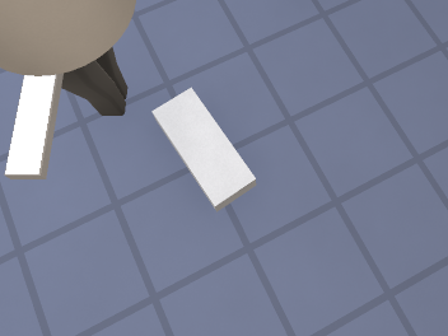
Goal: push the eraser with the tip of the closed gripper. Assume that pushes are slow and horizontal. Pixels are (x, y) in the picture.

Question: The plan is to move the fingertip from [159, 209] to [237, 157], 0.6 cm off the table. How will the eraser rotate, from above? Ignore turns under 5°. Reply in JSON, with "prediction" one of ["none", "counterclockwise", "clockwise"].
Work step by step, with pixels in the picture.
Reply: In the picture, it goes mostly right.
The center of mass is at [203, 148].
The push's line passes below the center of mass.
Pushing right, below the center of mass, turns it counterclockwise.
Answer: {"prediction": "counterclockwise"}
